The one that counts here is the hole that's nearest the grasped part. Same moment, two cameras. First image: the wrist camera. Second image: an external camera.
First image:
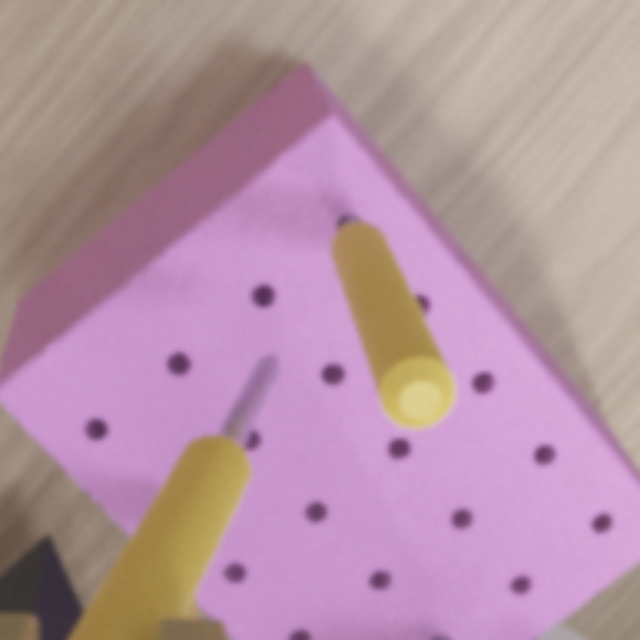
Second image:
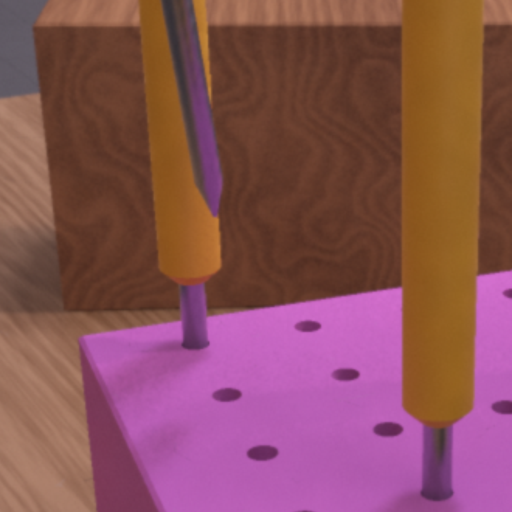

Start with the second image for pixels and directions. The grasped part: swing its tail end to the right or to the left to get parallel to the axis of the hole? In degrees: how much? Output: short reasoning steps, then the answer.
Tip at (215, 215)
20 mm back along its center line: (190, 79)
If it were straight, that would be at (205, 62)
The difference has a component of 15.8 px to the left
At about 8.38 px/mm, that's 15.8 / 8.38 = 1.9 mm
Its tail end leans asin(1.9 / 20) = 5° that way, so its tip points to the right
So: 5° right
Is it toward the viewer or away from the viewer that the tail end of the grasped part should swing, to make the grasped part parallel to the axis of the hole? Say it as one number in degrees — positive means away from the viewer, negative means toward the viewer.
14
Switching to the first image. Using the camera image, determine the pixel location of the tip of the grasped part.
(274, 355)
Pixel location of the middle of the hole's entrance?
(263, 296)
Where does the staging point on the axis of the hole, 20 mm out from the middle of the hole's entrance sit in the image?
(271, 341)
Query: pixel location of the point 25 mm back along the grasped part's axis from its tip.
(235, 429)
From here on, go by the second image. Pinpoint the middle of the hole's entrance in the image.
(226, 394)
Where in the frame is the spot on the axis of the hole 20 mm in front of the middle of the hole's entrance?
(218, 258)
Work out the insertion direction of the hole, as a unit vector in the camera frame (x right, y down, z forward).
[-0.02, 0.89, 0.46]
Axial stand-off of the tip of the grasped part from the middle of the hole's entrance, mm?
26.0 mm
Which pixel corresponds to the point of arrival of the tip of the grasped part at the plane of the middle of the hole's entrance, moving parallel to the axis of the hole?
(225, 394)
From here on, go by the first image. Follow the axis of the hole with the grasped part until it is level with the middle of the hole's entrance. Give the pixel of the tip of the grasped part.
(263, 295)
